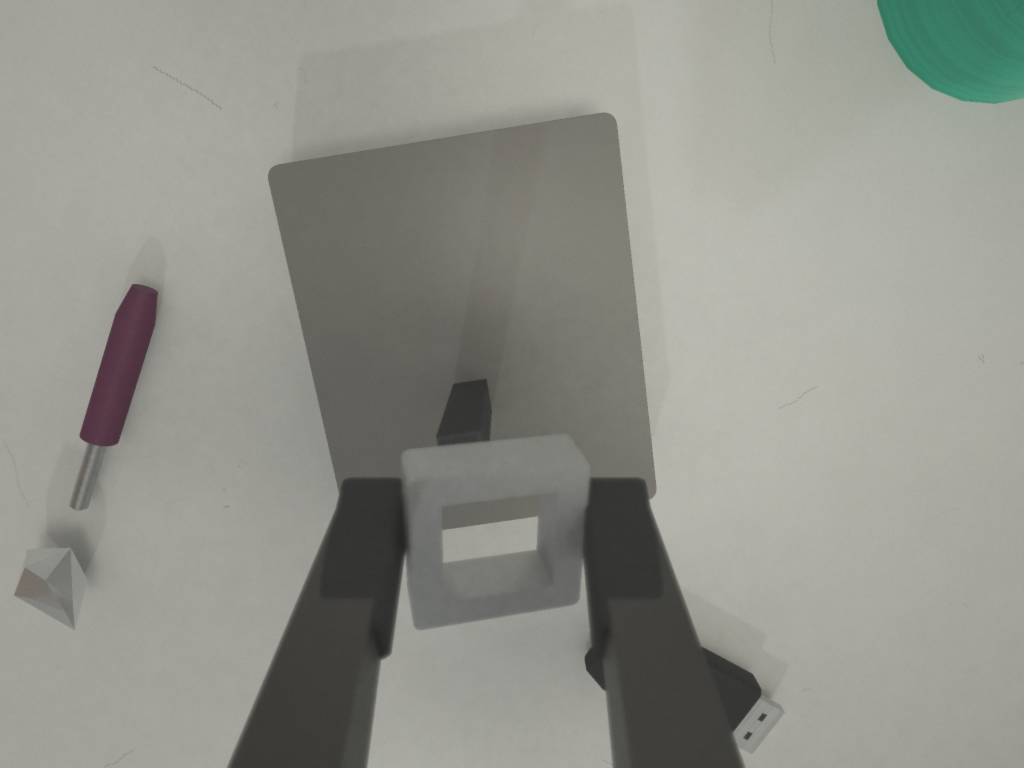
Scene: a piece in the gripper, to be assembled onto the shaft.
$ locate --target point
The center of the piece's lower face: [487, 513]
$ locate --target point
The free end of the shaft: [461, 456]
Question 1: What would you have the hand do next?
Tilt the piece's rear end 15.0° left and 8.6° to the near side, pivoting on its leading end. Twist it 8.7° counterclockwise, as seen from its rear end. Move the piece 4 mm left and 2 mm to the far side. Then slide it straight on.
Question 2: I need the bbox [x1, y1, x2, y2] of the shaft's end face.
[439, 434, 483, 476]
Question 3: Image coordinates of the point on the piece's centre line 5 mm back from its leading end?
[496, 538]
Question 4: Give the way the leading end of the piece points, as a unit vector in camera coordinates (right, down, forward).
[-0.25, -0.39, 0.89]
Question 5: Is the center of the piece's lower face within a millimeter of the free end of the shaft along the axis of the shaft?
No
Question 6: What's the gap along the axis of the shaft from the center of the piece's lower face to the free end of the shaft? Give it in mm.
24 mm
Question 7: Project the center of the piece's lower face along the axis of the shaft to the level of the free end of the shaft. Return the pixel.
[491, 446]
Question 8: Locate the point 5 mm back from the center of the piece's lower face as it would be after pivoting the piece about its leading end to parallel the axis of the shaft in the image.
[486, 532]
